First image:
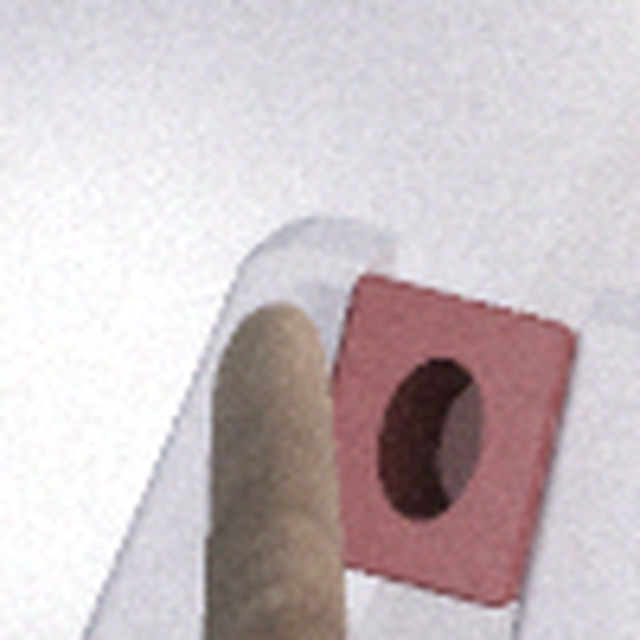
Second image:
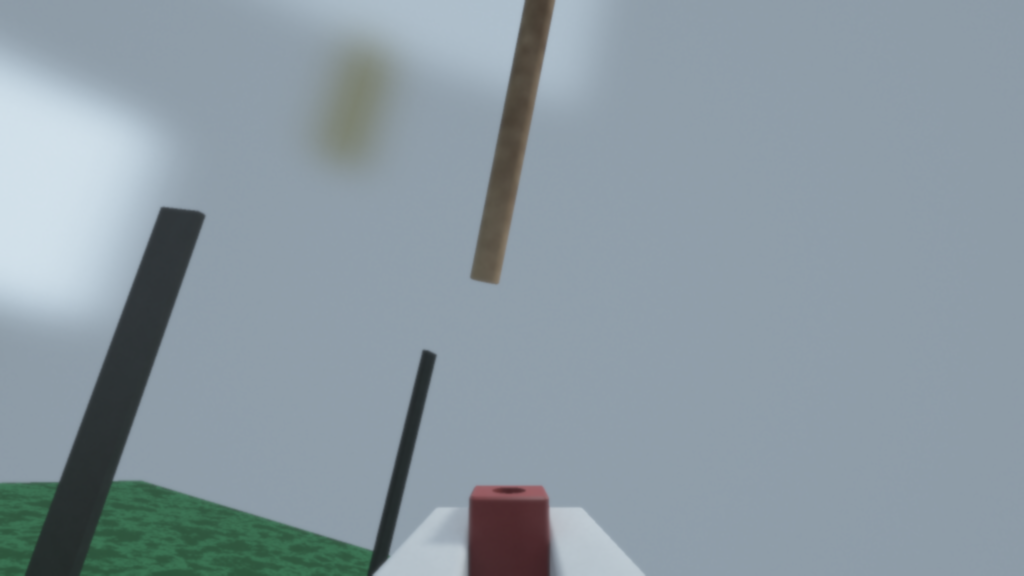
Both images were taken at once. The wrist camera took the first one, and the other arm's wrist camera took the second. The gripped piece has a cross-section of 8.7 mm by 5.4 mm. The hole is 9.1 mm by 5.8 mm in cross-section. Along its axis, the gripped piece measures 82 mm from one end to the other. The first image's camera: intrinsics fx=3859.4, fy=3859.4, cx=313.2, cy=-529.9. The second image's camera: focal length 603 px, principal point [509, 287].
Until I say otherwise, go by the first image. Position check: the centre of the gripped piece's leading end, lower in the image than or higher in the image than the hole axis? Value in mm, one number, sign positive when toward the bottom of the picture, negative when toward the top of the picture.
-1.8

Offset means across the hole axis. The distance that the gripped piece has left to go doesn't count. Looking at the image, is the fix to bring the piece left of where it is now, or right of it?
The fix is to bring it right.

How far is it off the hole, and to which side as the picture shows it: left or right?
4.2 mm to the left

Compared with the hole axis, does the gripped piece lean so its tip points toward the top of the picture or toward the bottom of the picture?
Up

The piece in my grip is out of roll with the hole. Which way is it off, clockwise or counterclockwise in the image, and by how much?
Counterclockwise, by 6°.

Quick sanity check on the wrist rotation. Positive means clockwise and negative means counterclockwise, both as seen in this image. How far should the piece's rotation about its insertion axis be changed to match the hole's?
6°

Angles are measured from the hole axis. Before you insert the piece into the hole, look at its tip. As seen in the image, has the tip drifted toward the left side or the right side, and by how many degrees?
The left side, 7 degrees
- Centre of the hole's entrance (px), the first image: [430, 438]
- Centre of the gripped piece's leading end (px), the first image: [270, 392]
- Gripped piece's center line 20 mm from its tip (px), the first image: [272, 521]
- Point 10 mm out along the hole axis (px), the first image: [413, 437]
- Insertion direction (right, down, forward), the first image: [0.12, 0.25, 0.96]
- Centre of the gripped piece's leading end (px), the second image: [484, 281]
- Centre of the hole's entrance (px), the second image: [509, 490]
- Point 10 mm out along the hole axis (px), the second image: [509, 429]
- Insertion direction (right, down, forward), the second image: [0.00, 0.98, -0.21]
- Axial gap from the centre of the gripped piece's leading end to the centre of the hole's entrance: 36.4 mm
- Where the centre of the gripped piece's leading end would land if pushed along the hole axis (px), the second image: [482, 489]
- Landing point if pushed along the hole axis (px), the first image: [355, 406]

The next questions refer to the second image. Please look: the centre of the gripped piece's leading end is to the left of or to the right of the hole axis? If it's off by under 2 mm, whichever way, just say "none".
Left

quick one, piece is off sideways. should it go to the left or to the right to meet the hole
to the right

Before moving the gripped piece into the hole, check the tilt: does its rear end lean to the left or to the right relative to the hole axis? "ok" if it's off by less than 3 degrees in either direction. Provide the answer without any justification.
Right

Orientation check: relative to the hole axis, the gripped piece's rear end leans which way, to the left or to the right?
Right

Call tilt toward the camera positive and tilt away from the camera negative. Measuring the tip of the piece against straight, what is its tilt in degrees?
-14°

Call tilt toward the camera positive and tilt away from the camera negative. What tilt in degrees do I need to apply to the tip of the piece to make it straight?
+14°
